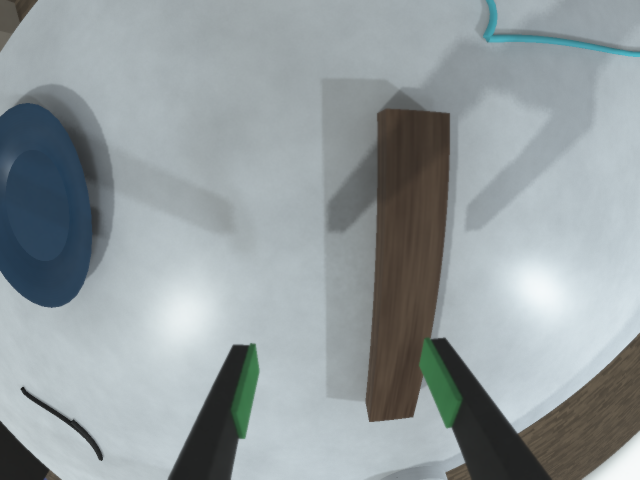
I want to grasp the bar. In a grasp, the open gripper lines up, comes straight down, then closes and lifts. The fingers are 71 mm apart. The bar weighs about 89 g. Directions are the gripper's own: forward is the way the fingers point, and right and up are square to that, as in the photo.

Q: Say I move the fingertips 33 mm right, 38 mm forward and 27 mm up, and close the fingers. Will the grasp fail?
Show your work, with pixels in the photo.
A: Open fingertips: (330, 266) and (462, 262)
Their height above the table: 28 mm
Way in: clear.
Between the pads: nothing. They close 6 mm short of it.
Answer: Yes
